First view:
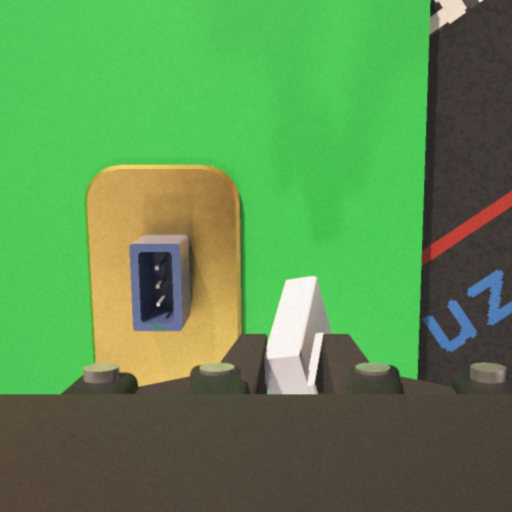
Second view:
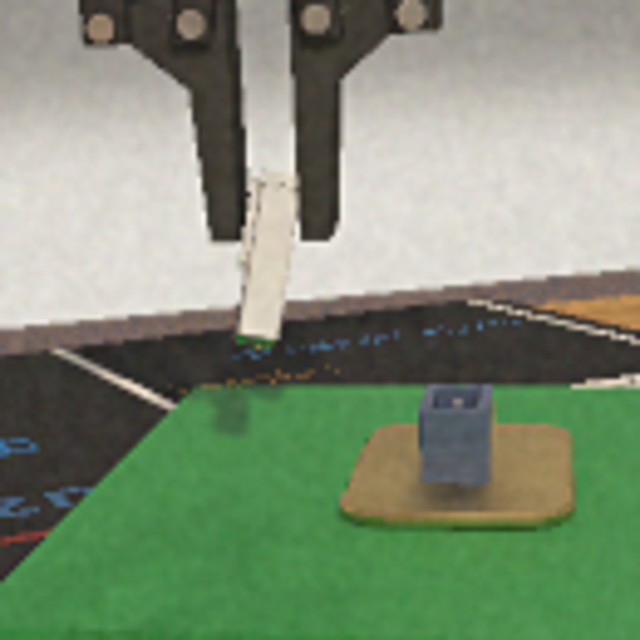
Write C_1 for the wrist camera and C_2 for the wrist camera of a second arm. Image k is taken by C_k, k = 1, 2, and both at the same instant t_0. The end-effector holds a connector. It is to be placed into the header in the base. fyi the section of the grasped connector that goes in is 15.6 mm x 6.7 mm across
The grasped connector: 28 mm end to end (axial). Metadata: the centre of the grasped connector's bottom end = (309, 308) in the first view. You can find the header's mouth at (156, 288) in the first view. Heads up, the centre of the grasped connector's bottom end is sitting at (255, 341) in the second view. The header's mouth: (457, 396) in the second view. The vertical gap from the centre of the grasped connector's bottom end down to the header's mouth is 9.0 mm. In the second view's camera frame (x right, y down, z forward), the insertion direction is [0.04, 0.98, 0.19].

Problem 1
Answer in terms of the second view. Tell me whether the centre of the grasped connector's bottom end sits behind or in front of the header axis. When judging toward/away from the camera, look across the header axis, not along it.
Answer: Behind

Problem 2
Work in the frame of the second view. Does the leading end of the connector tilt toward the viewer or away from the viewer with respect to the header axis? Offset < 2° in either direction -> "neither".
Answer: Toward

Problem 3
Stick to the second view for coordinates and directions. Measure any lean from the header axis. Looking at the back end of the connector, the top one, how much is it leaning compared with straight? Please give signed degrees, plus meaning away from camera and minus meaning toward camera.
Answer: +18°

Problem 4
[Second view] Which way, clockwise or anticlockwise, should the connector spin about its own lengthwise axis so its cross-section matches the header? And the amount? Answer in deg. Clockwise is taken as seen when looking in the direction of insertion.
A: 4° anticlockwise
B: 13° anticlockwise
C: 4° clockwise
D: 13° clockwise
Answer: D

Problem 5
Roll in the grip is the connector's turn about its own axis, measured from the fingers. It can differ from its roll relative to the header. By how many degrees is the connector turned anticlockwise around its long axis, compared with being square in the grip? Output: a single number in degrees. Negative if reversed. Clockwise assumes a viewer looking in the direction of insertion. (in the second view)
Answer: 14

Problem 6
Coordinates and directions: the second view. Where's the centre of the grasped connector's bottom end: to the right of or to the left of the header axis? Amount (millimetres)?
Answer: 33.3 mm left

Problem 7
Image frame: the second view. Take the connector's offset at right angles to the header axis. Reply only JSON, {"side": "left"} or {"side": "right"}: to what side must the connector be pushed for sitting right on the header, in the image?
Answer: {"side": "right"}

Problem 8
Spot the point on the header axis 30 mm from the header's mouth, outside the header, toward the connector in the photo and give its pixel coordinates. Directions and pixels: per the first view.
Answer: (121, 326)

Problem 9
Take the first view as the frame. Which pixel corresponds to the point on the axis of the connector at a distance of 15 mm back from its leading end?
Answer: (300, 352)

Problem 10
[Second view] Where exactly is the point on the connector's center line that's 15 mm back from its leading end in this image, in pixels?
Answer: (268, 255)

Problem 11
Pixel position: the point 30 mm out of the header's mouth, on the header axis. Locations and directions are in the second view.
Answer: (453, 215)

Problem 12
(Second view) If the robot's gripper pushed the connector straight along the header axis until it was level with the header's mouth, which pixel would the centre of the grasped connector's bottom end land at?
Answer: (257, 393)

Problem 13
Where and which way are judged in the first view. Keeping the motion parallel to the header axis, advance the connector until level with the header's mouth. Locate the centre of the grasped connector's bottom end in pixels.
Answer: (308, 298)

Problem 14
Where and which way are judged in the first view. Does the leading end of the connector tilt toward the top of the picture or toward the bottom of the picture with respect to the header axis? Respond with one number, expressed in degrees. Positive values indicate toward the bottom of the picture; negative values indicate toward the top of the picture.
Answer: -19

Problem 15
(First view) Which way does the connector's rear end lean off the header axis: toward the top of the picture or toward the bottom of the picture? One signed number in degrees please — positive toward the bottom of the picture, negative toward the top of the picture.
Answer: 19
